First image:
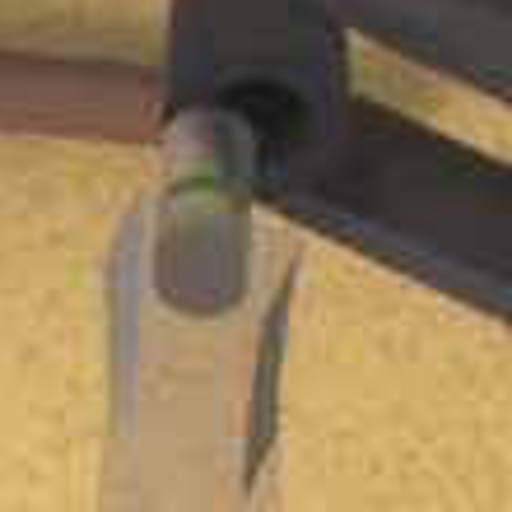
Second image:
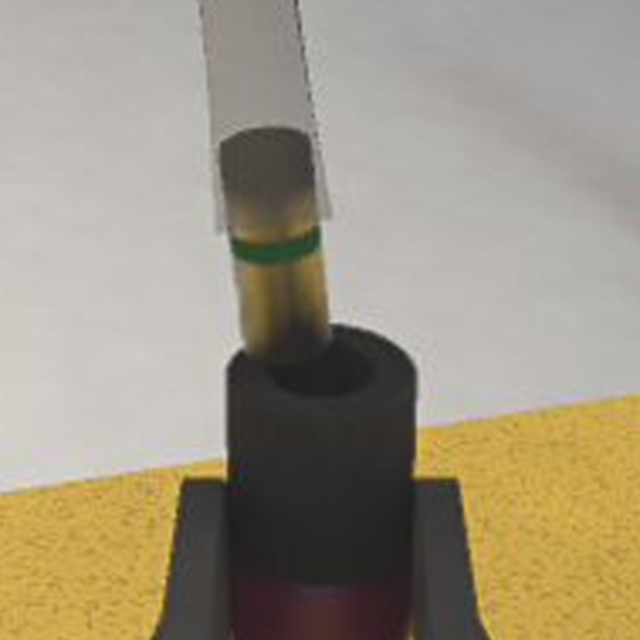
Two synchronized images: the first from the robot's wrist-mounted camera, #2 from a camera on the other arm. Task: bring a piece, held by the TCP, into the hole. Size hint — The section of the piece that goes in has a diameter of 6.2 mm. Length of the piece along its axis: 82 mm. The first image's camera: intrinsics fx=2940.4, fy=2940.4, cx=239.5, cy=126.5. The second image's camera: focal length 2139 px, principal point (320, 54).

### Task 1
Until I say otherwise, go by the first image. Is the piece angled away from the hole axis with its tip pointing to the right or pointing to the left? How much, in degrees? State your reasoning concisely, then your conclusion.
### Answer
Tip at (209, 140)
30 mm back along its center line: (189, 440)
If it were straight, that would be at (204, 402)
The difference has a component of 15.2 px to the left
At about 16.84 px/mm, that's 15.2 / 16.84 = 0.9 mm
Its back end leans asin(0.9 / 30) = 2° that way, so its tip points to the right
=> Right, 2 degrees

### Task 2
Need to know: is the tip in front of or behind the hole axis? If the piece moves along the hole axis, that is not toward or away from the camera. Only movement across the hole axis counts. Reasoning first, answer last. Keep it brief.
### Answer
The first image: tip at (209, 140), hole at (258, 124)
The second image: tip at (287, 342), hole at (321, 368)
Let g be the gap along the axis, d the offset away from the first image's camera, and s the offset to the right in the first image
s ≈ -3.3 mm
In the first image it looks 1.0 mm out along the axis: 0.51 g + 0.86 d + 0.01 s = 1.0
In the second image it looks 1.7 mm out along the axis: 0.86 g - 0.23 d - 0.47 s = 1.7
Solving: g = 0.4 mm, d = 0.9 mm
=> Behind

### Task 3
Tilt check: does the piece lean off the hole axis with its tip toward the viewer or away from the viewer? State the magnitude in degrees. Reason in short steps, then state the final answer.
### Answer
If it were straight, the piece would be seen about 31° from end-on
It's seen about 37° from end-on
Its back end leans 37 - 31 = 6° away from the viewer, so its tip points toward the viewer
=> Toward, 6 degrees

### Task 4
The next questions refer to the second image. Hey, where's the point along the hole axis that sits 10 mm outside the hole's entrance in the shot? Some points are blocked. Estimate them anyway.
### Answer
(322, 236)

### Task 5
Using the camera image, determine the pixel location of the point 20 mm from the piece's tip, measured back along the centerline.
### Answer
(256, 77)

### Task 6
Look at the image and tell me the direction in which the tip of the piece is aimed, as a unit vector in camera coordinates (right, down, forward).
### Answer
[0.09, 0.91, 0.40]

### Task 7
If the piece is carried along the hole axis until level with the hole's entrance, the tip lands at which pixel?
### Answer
(287, 348)

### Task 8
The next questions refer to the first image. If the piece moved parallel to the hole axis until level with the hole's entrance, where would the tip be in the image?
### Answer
(209, 137)

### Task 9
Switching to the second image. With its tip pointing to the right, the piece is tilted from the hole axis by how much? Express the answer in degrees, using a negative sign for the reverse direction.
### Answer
+6
